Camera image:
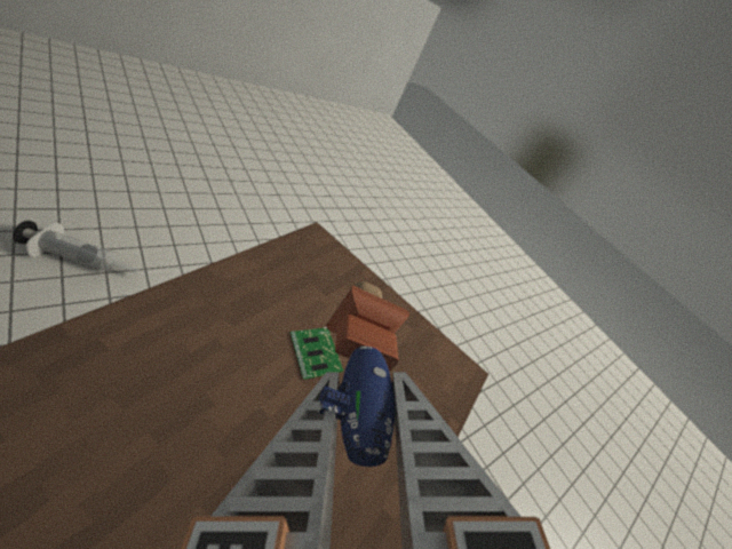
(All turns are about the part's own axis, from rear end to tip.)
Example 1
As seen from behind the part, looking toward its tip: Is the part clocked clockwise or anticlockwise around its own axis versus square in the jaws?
Clockwise
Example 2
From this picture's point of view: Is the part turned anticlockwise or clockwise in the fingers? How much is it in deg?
30 deg clockwise
